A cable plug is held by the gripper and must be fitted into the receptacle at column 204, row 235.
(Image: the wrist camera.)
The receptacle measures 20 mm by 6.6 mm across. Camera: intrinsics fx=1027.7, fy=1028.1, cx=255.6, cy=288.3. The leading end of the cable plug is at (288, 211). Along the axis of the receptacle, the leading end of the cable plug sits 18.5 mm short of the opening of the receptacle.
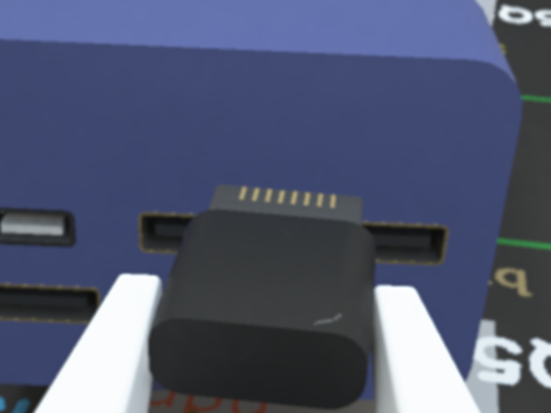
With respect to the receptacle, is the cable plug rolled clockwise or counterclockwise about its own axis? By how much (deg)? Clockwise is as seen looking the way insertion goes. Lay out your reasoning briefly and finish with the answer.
Across its leading end, its midline runs from (215, 204) to (361, 217)
Matched to the receptacle, that would run from (215, 204) to (361, 217)
So it's rolled about 0°
Answer: 0 degrees

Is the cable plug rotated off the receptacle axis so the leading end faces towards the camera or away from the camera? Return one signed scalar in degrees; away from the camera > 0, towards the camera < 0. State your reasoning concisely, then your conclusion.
If it were straight, the cable plug would be seen about 30° from end-on
It's seen about 27° from end-on
Its rear end leans 30 - 27 = 3° towards the camera, so its leading end points away from the camera
Answer: 3

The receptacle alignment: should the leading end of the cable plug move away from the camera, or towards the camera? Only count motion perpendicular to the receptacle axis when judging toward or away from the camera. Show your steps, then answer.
Leading end at (288, 211), receptacle at (204, 235)
Gap along the axis ≈ 18.5 mm
Pushed straight in, it lands at (288, 148)
Its miss has a component of 93.0 px towards the camera
Scale that way ≈ 5.73 px/mm
Offset = 93.0 / 5.73 = 16.2 mm
Answer: away

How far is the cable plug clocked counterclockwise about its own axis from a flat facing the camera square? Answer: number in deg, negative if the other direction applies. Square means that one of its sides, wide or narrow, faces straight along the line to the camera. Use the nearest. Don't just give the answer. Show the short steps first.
Across its leading end, its midline runs from (215, 204) to (361, 217)
Square to the camera, that would run from (216, 196) to (360, 226)
So it's rolled about 7° counterclockwise
Answer: 7

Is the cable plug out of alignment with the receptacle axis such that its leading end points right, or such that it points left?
right

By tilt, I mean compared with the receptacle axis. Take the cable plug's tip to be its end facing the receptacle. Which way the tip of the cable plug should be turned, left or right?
It should be turned to the left.

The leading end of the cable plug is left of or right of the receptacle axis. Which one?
right
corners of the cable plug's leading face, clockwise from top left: (215, 183), (363, 196), (359, 238), (215, 225)
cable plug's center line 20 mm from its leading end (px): (271, 288)
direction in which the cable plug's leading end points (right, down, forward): [0.12, -0.52, 0.85]
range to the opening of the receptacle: 16.2 cm
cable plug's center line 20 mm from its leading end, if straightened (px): (287, 296)
